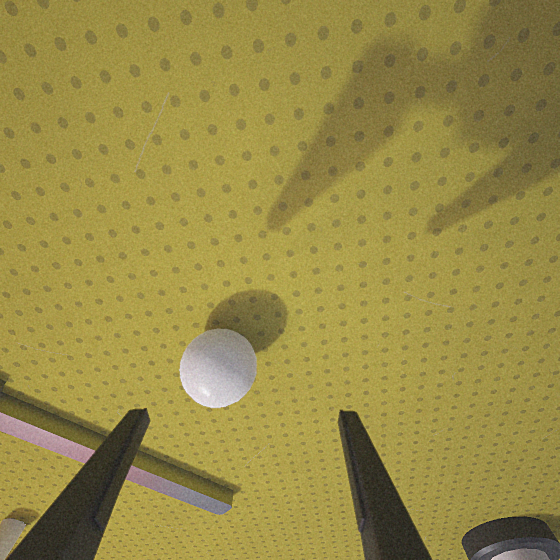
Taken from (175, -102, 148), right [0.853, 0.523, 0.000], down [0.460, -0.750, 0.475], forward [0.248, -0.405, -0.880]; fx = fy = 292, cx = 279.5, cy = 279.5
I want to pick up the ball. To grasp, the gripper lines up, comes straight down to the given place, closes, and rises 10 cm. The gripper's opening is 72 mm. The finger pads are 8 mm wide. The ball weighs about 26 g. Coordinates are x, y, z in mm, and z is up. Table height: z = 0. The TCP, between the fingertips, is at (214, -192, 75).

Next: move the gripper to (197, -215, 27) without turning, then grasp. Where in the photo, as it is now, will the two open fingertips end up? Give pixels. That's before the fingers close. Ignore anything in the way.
(138, 349) and (271, 350)

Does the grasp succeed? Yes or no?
No

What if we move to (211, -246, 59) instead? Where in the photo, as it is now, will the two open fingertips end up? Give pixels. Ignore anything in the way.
(117, 445) and (261, 446)

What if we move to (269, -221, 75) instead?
(240, 489) and (394, 490)

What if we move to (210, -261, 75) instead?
(89, 493) and (242, 494)

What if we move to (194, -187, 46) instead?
(134, 335) and (297, 336)

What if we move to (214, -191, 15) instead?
(192, 318) and (321, 319)

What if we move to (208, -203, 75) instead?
(124, 423) and (309, 425)

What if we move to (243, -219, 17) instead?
(215, 371) and (332, 372)
